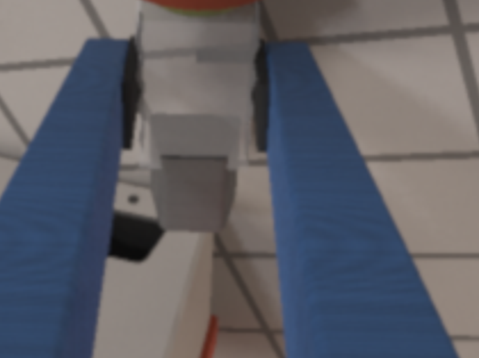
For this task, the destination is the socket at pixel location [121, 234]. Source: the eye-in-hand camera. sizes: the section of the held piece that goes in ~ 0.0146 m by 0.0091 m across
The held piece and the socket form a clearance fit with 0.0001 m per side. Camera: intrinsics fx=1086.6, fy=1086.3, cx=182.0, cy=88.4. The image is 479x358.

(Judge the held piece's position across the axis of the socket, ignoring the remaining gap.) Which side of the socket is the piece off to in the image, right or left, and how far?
Right, 12.8 mm
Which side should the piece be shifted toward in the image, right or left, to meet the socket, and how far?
Left, 12.8 mm
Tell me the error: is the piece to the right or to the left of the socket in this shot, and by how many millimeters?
To the right, 12.8 millimeters
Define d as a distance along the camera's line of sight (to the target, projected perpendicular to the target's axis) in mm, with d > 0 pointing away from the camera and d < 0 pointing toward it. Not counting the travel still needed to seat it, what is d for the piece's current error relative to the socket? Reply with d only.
-6.6
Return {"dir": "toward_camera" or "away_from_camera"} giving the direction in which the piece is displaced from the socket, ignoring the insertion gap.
{"dir": "toward_camera"}
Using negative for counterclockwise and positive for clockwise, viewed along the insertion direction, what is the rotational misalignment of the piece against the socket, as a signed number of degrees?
-13°
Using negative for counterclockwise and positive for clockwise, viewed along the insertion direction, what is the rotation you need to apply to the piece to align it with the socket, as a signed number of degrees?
+13°
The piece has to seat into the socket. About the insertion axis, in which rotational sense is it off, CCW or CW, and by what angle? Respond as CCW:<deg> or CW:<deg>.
CCW:13
